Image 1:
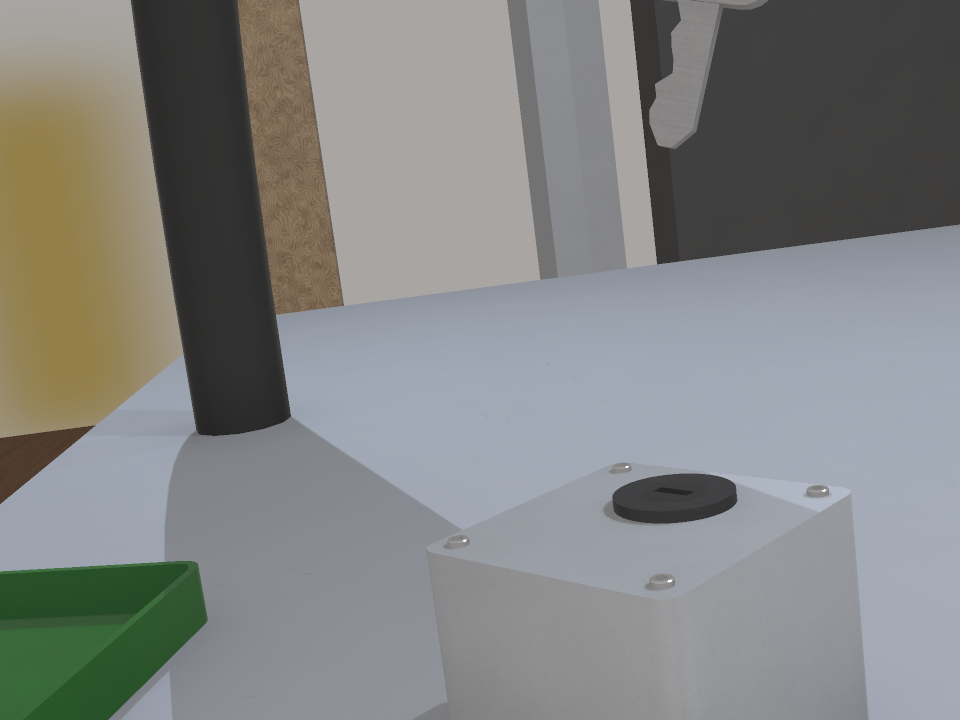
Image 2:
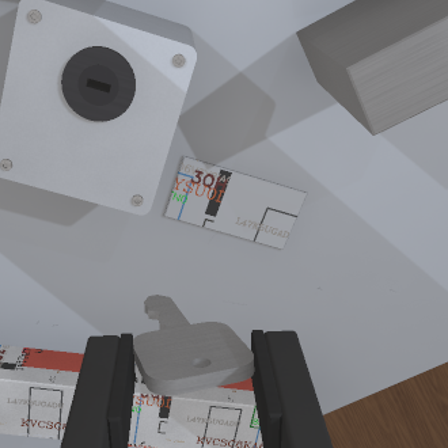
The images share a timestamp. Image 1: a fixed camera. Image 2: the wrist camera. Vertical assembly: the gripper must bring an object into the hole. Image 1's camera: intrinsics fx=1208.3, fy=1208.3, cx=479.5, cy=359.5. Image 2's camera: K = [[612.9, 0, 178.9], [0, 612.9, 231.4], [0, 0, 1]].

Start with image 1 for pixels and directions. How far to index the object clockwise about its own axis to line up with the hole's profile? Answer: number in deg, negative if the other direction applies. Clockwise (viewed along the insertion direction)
18.7
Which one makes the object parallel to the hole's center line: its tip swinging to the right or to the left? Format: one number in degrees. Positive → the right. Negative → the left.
17.9
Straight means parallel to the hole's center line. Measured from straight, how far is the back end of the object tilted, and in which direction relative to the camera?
4.1°, away from the camera
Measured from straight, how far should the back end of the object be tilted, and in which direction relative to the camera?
4.1°, toward the camera
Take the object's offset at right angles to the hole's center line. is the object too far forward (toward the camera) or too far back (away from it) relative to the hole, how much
too far forward, 44.0 mm
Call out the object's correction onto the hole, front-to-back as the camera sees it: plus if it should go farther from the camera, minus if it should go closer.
+44.0 mm
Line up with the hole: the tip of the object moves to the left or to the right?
left
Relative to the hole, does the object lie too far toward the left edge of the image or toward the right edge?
It lies too far toward the right edge.
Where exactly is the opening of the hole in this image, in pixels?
(673, 491)
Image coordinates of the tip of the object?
(666, 147)
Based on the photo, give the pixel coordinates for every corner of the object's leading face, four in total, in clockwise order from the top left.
(657, 145), (671, 147), (675, 149), (661, 146)
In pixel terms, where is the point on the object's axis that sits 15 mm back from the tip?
(688, 46)
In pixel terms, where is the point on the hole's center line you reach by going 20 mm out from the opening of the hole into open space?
(663, 392)
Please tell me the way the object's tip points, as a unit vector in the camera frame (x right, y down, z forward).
[-0.19, 0.97, 0.15]
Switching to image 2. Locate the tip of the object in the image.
(153, 299)
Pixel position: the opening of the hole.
(98, 85)
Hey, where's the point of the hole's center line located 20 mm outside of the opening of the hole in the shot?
(91, 99)
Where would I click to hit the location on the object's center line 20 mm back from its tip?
(174, 331)
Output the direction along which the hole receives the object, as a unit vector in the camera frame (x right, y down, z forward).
[-0.01, -0.43, 0.90]
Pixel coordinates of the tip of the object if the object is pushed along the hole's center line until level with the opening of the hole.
(158, 199)
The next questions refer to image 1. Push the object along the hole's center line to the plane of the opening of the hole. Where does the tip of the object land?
(708, 570)
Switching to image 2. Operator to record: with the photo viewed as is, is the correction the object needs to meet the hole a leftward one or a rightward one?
Leftward
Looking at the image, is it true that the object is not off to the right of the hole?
No
